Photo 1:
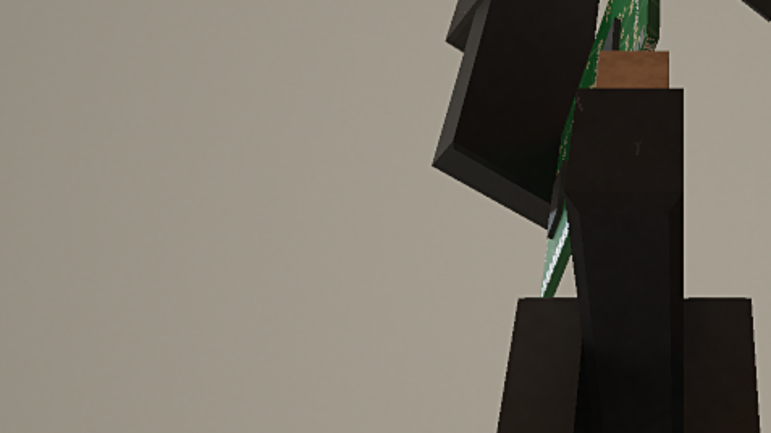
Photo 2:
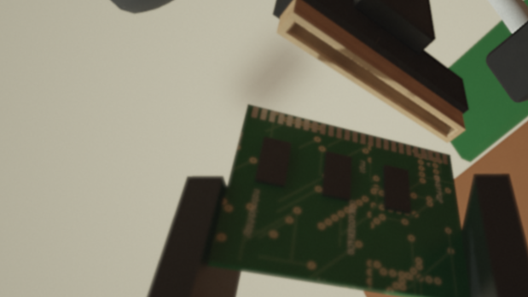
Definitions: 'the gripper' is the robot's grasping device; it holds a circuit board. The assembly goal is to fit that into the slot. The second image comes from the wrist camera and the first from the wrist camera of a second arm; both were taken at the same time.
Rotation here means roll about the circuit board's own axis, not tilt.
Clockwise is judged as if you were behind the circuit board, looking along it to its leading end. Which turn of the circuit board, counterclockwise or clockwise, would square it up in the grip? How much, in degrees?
20.0 degrees counterclockwise

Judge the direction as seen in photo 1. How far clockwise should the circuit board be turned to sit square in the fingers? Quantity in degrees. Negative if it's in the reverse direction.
20.0

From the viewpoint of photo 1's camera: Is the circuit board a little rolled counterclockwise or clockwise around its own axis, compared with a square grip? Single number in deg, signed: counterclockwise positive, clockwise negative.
20.0

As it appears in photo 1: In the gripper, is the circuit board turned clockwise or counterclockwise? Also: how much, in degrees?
20.0 degrees counterclockwise
